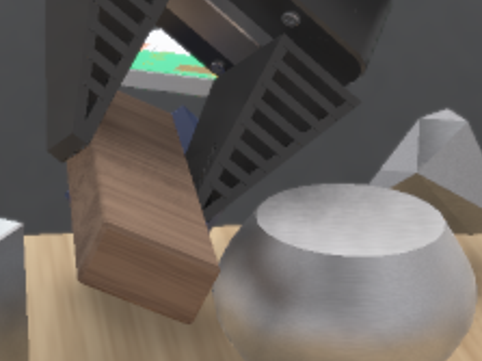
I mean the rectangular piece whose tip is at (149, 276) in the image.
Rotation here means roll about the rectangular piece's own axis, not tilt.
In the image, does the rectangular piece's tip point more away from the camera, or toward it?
Toward

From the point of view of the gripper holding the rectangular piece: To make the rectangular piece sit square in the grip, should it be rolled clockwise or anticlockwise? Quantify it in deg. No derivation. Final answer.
15° anticlockwise

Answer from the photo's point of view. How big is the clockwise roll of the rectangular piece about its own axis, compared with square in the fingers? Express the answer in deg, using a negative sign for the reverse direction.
-15

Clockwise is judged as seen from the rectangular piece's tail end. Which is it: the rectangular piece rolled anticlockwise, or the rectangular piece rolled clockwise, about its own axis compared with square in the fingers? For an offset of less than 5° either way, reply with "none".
Clockwise
